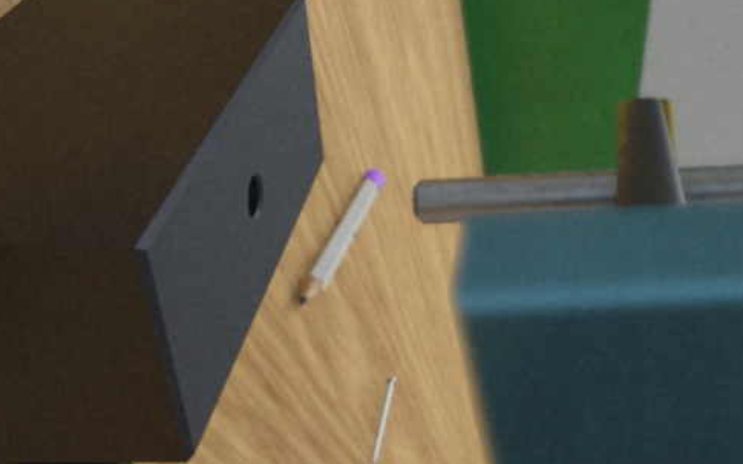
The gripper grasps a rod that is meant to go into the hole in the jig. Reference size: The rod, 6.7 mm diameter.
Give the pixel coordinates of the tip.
(416, 202)
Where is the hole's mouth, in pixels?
(255, 196)
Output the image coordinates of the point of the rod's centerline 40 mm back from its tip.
(687, 189)
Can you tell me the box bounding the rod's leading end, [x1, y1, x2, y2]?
[412, 185, 420, 219]
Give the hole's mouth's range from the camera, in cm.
18.5 cm
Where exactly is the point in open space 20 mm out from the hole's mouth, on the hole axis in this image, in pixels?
(379, 200)
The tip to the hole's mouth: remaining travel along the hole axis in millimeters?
29.4 mm
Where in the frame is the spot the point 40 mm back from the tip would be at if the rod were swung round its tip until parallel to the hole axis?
(686, 210)
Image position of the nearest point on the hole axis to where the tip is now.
(436, 202)
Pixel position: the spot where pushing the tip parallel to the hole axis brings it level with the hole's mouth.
(208, 196)
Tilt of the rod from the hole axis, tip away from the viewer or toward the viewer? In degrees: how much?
Away, 4°
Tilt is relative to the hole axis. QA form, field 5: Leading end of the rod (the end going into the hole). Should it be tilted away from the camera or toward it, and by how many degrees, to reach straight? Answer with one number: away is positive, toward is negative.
-4°
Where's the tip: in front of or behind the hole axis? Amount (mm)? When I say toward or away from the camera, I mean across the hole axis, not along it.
In front, 21.7 mm
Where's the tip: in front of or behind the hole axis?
In front
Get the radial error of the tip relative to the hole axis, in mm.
21.7 mm
